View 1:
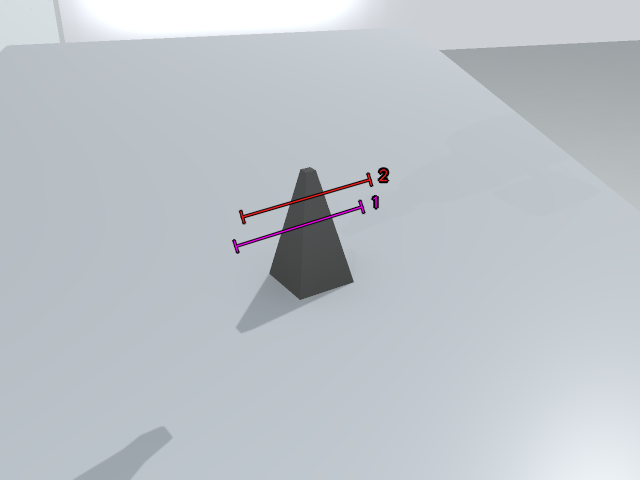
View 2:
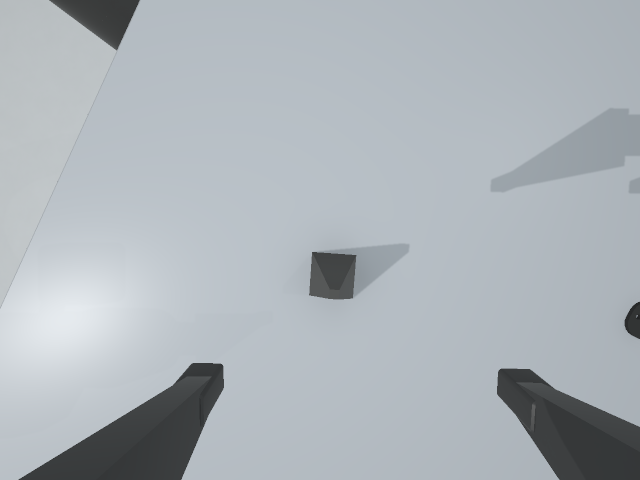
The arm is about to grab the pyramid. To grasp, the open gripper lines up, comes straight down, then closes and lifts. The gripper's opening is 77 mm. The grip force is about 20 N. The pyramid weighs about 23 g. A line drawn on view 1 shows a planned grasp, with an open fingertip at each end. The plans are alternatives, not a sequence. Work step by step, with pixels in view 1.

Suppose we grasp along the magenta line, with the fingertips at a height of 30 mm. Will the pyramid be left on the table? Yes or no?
Open fingertips: [235, 246] and [361, 206]
Way in: clear.
The fingers overlap it by 31 mm from their tips.
Width at the pads: 18 mm
Once gripped, the pads press on it about 15° from head-on.
Weight: about 23 g
Center of mass: [310, 247], 3 mm horizontally from the middle of where it's gripped
The pads can hold that.
Answer: No

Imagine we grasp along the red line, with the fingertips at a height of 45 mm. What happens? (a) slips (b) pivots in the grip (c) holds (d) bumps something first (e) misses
Open fingertips: [242, 217] and [369, 179]
Way in: clear.
The fingers overlap it by 15 mm from their tips.
Width at the pads: 11 mm
Once gripped, the pads press on it about 15° from head-on.
Weight: about 23 g
Center of mass: [310, 247], 1 mm horizontally from the middle of where it's gripped
The pads can hold that.
Answer: c
